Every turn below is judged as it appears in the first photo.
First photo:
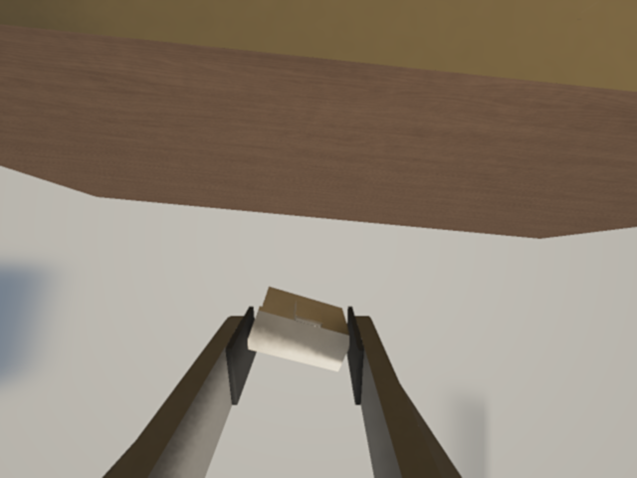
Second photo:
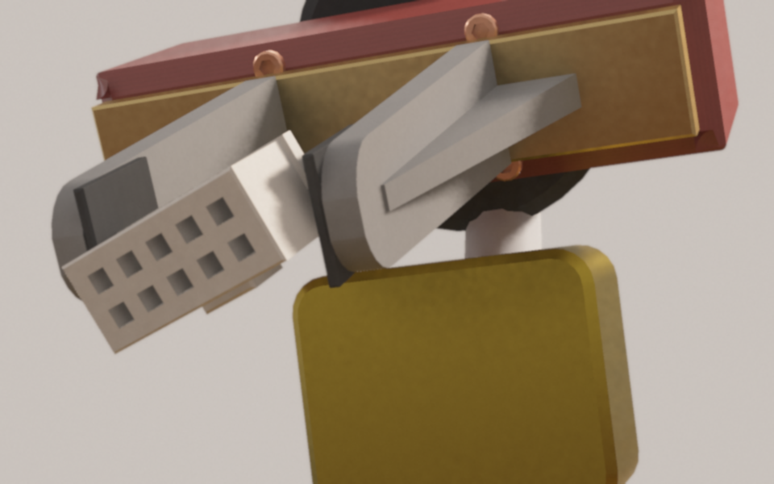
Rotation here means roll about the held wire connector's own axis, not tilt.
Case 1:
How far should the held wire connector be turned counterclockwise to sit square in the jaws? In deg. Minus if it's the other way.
20.3
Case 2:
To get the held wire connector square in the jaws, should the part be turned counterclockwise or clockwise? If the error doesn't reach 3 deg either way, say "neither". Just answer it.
Counterclockwise
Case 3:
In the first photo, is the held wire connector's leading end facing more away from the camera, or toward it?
Away
